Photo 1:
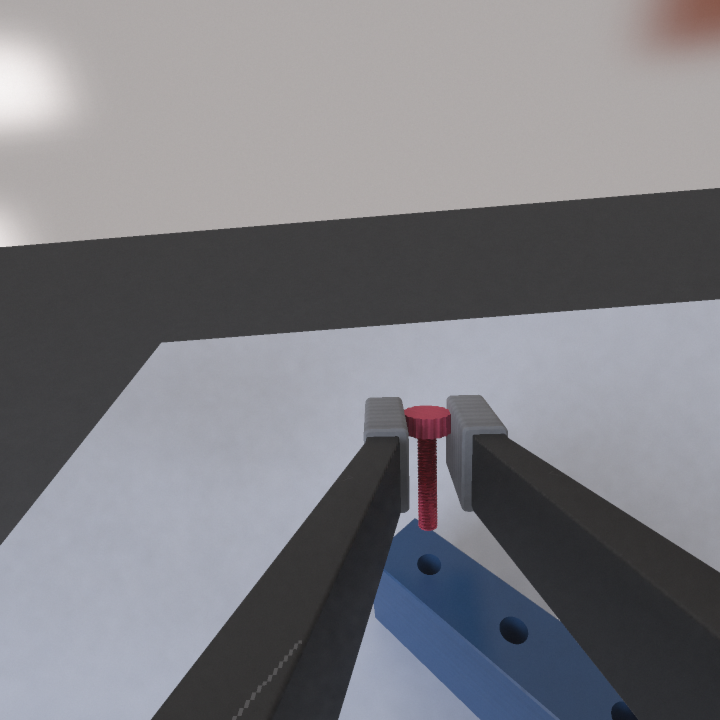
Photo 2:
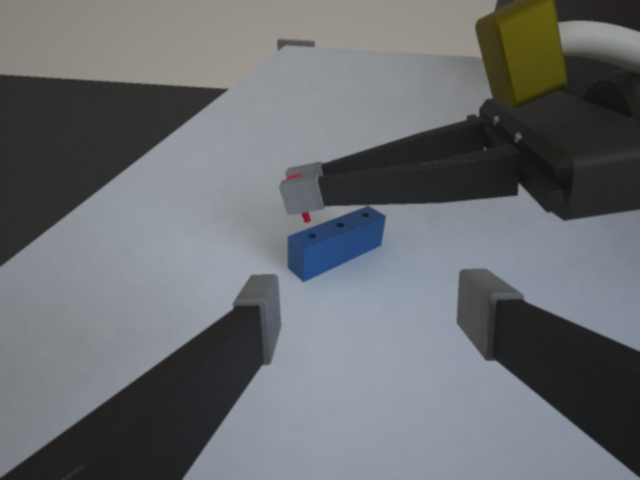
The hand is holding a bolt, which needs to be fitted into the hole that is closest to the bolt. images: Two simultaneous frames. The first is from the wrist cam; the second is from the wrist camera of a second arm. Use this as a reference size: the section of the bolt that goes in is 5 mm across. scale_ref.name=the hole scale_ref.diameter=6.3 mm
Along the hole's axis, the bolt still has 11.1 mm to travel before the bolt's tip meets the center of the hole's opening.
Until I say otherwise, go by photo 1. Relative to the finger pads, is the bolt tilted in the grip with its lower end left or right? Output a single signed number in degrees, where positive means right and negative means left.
0

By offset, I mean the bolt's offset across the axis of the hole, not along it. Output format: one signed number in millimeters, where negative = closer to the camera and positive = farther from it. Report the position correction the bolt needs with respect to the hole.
-3.0

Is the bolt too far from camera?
Yes

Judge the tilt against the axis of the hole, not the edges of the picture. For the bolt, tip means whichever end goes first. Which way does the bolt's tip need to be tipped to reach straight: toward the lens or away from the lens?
Away from the lens, by 19°.

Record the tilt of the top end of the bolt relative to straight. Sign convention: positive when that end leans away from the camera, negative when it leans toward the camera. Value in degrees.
19°

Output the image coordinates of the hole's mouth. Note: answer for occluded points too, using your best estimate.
(429, 564)

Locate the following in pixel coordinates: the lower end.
(427, 526)

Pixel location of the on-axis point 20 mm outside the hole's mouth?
(428, 510)

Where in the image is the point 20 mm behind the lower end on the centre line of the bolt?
(427, 452)

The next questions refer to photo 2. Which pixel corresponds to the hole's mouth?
(311, 236)

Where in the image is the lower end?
(307, 221)

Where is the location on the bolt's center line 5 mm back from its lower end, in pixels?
(305, 214)

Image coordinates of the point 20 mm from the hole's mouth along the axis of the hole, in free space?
(312, 209)

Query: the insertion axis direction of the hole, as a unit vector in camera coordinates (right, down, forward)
[-0.05, 0.83, 0.56]

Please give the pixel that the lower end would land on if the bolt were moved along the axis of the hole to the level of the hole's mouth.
(307, 235)

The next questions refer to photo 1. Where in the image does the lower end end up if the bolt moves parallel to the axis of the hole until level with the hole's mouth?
(428, 554)
